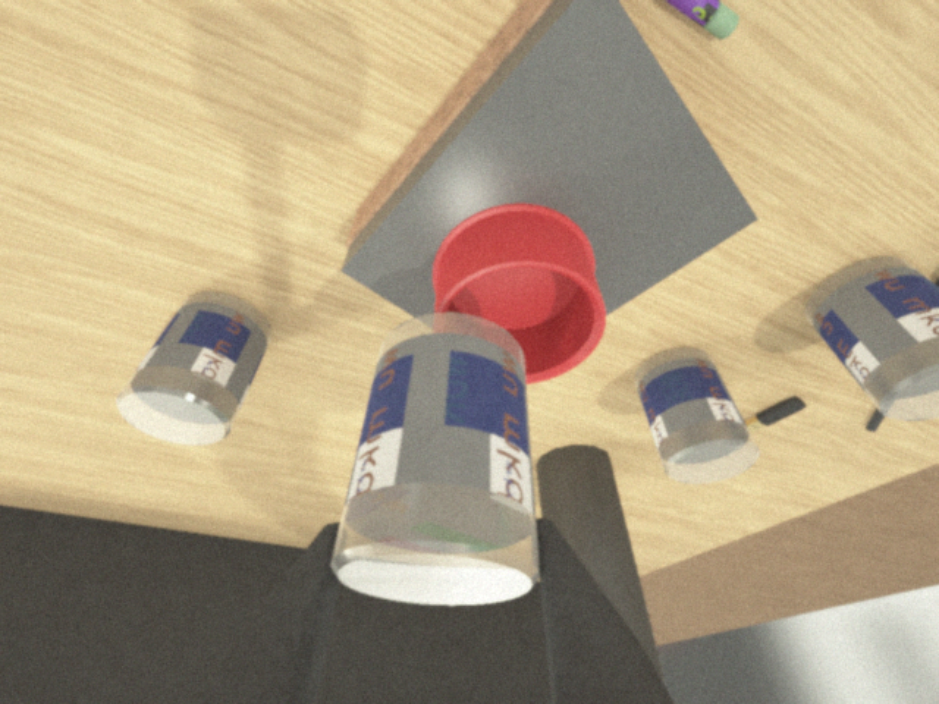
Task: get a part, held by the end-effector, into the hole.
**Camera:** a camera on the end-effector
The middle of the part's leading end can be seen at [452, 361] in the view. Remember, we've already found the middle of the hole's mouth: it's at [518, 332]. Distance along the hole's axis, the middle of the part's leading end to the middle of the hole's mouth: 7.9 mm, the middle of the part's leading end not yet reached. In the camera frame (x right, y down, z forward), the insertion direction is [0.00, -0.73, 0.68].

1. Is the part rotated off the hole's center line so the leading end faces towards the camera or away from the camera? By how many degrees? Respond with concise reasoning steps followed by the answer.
Leading end at [452, 361]
50 mm back along its center line: [441, 500]
If it were straight, that would be at [447, 498]
The difference has a component of 1.7 px away from the camera
At about 1.59 px/mm, that's 1.7 / 1.59 = 1.1 mm
Its rear end leans asin(1.1 / 50) = 1° that way, so its leading end points towards the camera
Final answer: Towards, 1 degree
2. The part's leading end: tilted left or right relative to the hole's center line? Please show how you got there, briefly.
Leading end at [452, 361]
50 mm back along its center line: [441, 500]
If it were straight, that would be at [447, 498]
The difference has a component of 5.9 px left
At about 3.65 px/mm, that's 5.9 / 3.65 = 1.6 mm
Its rear end leans asin(1.6 / 50) = 2° that way, so its leading end points right
Final answer: Right
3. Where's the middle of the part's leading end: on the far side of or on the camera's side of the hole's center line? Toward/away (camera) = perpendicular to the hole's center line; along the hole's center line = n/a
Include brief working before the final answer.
Leading end at [452, 361], hole at [518, 332]
Gap along the axis ≈ 7.9 mm
Pushed straight in, it lands at [452, 344]
Its miss has a component of 9.9 px away from the camera
Scale that way ≈ 1.95 px/mm
Offset = 9.9 / 1.95 = 5.1 mm
Final answer: Far side
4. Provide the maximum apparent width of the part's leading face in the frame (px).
132 px
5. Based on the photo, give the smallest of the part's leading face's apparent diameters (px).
86 px
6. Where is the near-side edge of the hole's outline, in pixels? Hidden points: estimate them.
[521, 270]
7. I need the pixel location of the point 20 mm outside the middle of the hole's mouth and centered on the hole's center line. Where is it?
[523, 376]
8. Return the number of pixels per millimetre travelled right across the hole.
2.8
